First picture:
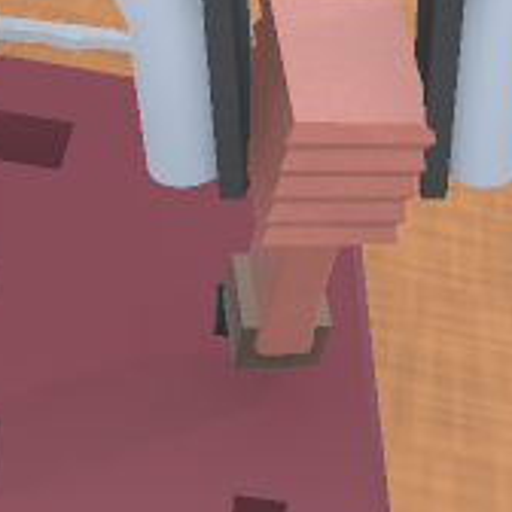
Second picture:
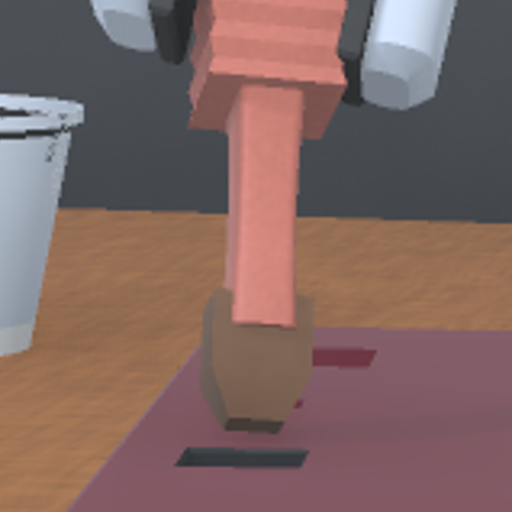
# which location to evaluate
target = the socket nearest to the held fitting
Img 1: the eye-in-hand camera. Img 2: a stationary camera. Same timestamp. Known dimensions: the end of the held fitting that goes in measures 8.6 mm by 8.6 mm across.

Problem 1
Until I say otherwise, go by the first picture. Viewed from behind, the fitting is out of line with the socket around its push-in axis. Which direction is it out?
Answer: Counterclockwise
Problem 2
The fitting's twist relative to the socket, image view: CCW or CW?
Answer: CCW
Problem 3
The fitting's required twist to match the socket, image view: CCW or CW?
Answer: CW
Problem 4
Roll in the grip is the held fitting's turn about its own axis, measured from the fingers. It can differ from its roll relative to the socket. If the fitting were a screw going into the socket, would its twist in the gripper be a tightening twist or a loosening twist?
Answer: It would be a loosening twist of 10 degrees.
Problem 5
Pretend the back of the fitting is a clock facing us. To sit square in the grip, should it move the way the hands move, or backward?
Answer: It should move the way the hands move, 10°.
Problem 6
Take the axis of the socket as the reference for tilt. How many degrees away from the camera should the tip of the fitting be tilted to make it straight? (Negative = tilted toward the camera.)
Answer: -22°
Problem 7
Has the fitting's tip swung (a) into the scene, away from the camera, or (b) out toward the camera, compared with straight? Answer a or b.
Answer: a
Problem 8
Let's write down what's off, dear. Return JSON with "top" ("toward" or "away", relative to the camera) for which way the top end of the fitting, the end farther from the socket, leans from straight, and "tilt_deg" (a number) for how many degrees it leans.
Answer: {"top": "toward", "tilt_deg": 22}
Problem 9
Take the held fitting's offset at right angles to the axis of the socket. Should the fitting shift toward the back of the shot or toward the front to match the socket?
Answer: Toward the back
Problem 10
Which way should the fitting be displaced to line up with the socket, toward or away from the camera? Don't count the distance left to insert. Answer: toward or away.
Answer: away
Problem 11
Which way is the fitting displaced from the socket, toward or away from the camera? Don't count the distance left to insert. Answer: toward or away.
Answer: toward
